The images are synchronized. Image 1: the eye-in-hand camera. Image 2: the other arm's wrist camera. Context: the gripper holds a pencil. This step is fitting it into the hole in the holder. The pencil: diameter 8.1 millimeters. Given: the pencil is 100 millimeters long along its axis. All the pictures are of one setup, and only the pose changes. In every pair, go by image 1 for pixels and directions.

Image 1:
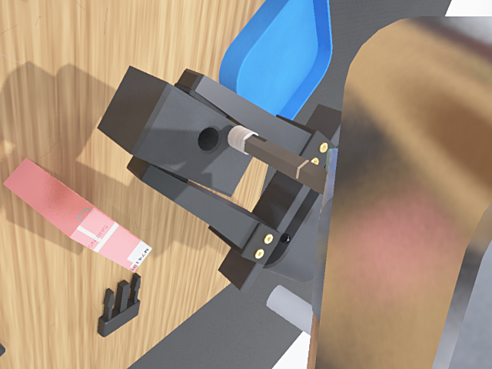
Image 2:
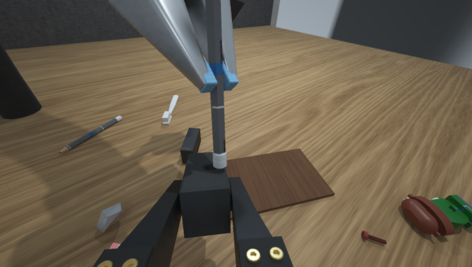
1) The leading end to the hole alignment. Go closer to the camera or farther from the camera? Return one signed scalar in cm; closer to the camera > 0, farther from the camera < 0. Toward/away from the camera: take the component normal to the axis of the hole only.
0.7
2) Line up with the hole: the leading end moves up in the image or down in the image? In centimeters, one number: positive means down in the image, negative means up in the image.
0.6
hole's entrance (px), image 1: (209, 140)
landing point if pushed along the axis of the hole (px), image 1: (230, 133)
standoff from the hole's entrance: 0.3 cm

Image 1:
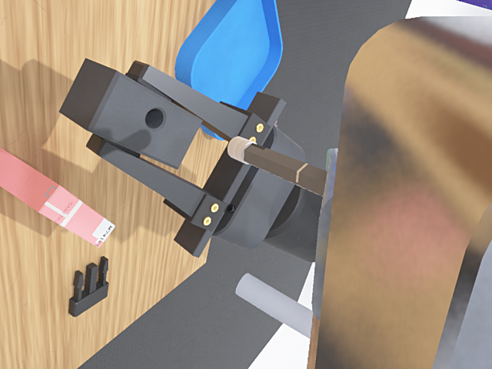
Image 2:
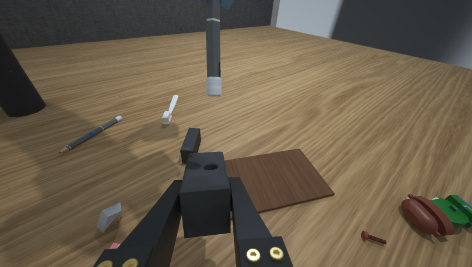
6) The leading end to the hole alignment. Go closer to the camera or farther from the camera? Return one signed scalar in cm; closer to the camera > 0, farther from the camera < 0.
0.6
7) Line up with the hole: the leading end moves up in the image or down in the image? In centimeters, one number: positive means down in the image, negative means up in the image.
0.4
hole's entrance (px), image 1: (155, 119)
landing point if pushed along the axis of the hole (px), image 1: (169, 116)
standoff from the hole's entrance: 4.4 cm

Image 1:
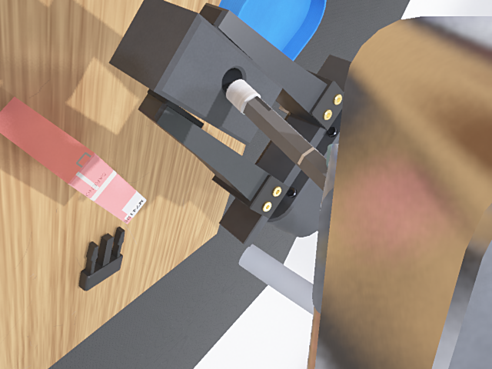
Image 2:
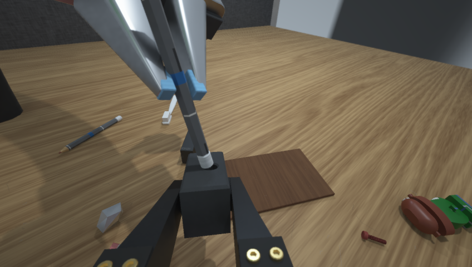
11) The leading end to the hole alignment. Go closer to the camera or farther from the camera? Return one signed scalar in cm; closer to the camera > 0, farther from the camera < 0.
0.0
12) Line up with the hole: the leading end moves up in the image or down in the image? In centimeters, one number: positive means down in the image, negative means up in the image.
-0.2
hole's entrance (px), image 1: (234, 81)
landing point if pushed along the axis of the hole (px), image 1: (232, 87)
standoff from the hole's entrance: 0.1 cm

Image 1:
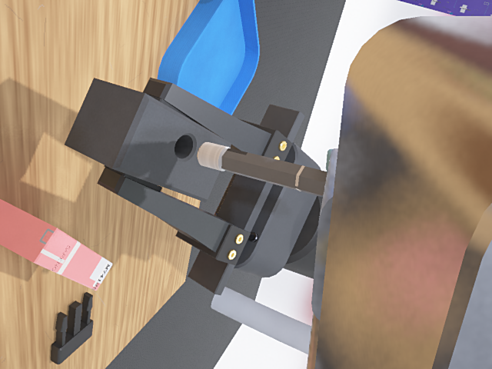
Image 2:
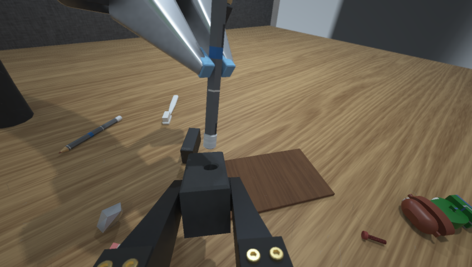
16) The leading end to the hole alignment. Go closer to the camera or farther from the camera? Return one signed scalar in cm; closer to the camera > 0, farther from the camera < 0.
-0.3
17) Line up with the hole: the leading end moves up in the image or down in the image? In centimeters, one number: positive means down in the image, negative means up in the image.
0.0
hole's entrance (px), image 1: (185, 147)
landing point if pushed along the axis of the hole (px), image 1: (179, 144)
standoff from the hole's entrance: 1.2 cm

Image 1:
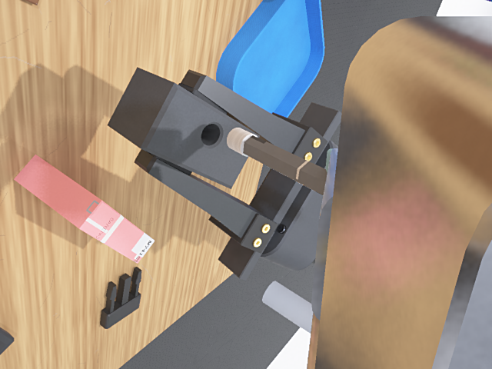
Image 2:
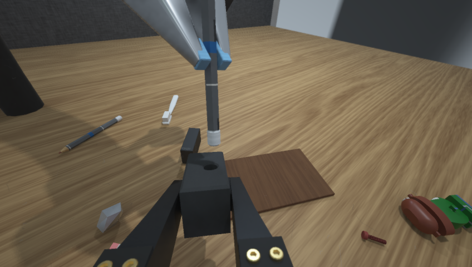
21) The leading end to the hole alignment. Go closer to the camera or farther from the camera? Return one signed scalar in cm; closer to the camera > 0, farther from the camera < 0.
-0.2
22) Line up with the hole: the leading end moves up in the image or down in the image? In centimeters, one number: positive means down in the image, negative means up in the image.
0.3
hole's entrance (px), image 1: (212, 135)
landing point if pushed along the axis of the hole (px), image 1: (212, 126)
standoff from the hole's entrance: 1.4 cm

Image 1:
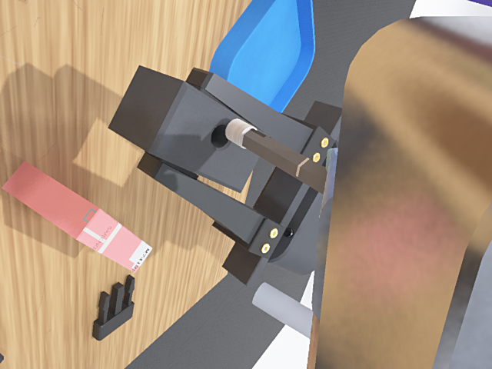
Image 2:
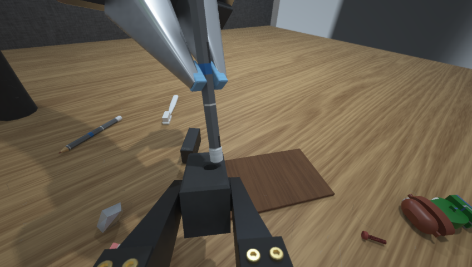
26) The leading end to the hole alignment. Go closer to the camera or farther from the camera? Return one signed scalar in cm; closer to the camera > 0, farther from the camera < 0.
0.0
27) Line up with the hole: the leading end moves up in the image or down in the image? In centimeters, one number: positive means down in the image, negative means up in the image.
0.4
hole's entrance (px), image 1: (222, 137)
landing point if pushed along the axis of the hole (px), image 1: (227, 126)
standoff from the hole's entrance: 0.3 cm
